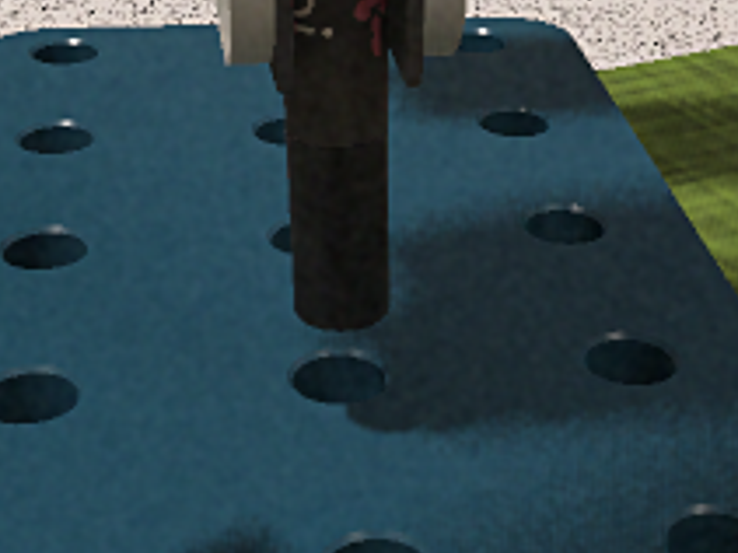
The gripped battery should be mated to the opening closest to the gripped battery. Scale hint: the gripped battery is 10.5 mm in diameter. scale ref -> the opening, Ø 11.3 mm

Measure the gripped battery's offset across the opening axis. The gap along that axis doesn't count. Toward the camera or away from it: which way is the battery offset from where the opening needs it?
Toward
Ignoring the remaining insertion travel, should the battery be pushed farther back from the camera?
Yes.
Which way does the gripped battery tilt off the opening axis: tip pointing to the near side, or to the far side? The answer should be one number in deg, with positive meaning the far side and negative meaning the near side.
0
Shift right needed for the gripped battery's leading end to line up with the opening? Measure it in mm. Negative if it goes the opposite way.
-0.4
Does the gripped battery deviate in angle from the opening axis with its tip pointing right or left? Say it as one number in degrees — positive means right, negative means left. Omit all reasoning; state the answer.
1
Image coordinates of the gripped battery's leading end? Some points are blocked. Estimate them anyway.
(341, 309)
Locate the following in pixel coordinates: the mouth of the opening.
(339, 375)
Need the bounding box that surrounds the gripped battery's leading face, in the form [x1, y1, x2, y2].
[296, 287, 387, 333]
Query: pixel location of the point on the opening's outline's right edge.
(385, 374)
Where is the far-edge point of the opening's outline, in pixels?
(339, 350)
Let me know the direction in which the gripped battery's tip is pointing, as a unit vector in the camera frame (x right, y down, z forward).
[-0.02, 0.82, 0.57]
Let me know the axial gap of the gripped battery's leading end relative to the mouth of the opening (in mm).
15.1 mm
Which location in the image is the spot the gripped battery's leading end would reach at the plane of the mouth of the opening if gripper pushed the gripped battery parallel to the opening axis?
(342, 422)
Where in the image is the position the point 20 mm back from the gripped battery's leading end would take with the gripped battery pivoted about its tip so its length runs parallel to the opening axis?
(340, 141)
